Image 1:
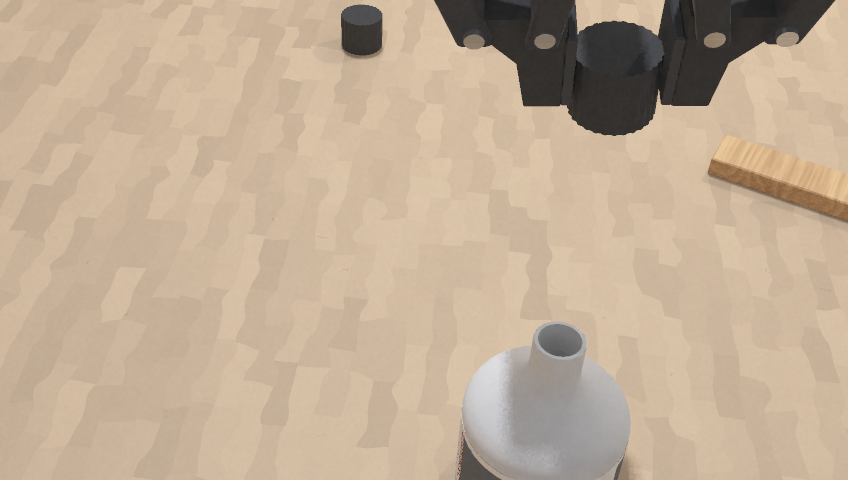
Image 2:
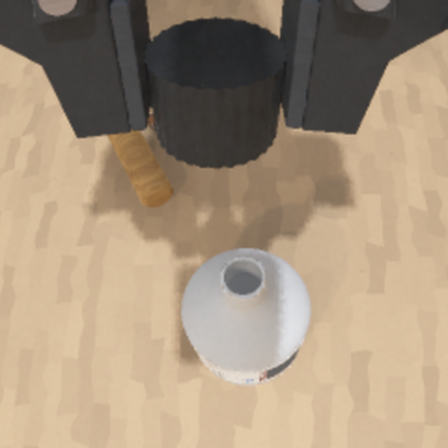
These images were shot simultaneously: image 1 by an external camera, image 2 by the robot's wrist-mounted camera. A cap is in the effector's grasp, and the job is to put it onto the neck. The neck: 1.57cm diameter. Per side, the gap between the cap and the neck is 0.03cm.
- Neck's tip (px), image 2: (243, 277)
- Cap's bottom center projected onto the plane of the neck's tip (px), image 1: (566, 333)

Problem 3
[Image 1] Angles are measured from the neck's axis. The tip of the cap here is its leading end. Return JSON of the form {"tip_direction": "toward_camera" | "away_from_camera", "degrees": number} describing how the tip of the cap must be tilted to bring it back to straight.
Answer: {"tip_direction": "toward_camera", "degrees": 6}

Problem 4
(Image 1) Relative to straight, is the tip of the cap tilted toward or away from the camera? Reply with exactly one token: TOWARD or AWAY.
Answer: AWAY
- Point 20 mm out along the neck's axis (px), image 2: (240, 251)
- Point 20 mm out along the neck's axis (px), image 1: (569, 290)

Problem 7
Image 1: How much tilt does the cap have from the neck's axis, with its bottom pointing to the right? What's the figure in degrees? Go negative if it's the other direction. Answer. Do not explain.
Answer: 3

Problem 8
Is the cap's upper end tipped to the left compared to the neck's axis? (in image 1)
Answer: Yes
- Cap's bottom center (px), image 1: (610, 106)

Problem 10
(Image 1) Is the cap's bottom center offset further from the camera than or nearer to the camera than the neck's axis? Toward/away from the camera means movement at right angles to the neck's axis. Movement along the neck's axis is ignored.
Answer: Further

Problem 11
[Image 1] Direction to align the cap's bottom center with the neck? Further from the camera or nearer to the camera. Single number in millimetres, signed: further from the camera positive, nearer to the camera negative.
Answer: -2.9
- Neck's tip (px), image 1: (560, 340)

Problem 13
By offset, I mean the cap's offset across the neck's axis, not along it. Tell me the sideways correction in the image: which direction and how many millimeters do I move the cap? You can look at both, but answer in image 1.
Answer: Left, 1.3 mm

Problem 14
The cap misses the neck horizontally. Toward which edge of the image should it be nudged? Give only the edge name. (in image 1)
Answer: left
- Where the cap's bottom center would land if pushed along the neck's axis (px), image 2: (237, 284)
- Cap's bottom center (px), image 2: (216, 126)

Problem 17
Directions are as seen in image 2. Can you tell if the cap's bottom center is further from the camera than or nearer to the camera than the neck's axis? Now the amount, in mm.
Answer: Nearer, 2.5 mm

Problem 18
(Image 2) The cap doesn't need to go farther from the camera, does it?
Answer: Yes, it does.
